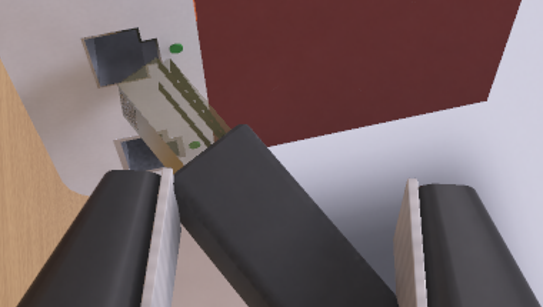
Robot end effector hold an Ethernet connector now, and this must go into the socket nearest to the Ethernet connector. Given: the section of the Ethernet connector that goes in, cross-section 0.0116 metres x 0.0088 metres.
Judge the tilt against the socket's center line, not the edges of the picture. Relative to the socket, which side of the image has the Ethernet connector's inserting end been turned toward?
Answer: Left

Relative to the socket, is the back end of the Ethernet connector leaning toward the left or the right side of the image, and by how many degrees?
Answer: Toward the right side, 29 degrees

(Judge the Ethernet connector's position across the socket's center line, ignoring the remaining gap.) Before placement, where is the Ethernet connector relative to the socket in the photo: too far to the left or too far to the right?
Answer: It's too far to the right.

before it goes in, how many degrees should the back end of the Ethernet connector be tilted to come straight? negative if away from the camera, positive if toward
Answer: +11°

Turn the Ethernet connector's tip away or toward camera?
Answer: away

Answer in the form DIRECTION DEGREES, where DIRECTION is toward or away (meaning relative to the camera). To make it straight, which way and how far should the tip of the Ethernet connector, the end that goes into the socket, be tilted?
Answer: away 11
